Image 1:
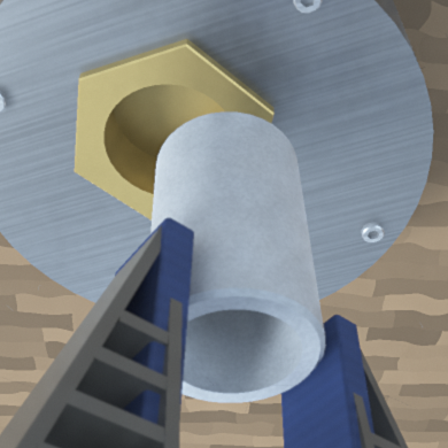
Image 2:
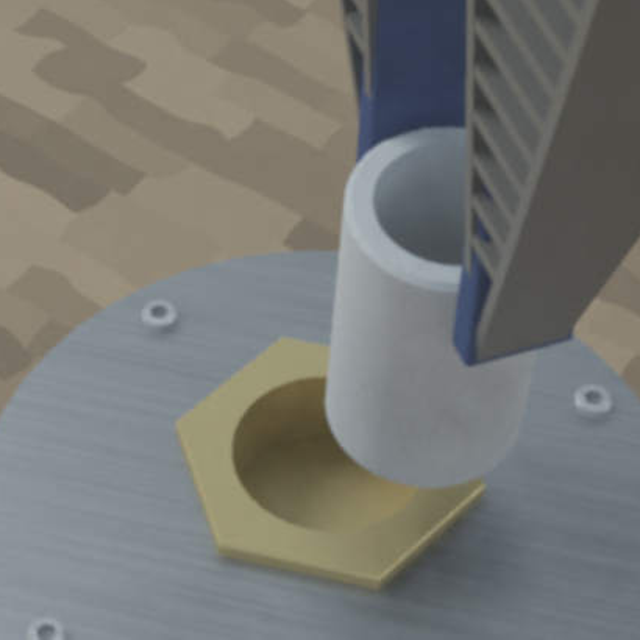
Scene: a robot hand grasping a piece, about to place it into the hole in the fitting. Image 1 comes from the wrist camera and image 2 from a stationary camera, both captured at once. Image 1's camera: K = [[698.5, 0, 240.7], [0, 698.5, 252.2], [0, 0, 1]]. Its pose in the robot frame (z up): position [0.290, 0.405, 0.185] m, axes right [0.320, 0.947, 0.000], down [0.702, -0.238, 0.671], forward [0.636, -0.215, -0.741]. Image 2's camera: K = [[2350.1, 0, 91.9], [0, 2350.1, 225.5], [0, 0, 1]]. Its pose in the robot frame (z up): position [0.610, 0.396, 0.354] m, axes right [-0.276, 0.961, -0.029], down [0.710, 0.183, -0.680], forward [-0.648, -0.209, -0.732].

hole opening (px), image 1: (170, 144)
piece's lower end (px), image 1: (227, 172)
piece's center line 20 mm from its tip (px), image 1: (229, 234)
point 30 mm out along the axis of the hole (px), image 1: (160, 223)
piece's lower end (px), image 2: (423, 405)
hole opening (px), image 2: (328, 451)
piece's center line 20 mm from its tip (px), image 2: (434, 329)
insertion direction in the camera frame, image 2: [0.03, 0.68, 0.73]
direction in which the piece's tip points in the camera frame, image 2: [0.02, 0.64, 0.77]
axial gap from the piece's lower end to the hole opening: 17.5 mm
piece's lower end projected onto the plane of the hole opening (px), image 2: (415, 472)
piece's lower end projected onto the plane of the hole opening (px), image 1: (228, 129)
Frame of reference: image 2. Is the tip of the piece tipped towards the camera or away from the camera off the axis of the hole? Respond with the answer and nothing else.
away
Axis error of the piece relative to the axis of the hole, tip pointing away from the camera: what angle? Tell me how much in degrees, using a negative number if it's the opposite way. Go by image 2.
+3.0
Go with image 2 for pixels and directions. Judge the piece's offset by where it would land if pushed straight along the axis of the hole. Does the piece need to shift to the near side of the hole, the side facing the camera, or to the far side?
far
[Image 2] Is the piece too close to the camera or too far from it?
Too close
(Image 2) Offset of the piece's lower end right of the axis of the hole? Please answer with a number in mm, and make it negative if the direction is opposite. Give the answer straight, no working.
+14.5
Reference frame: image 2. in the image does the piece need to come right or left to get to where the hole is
left
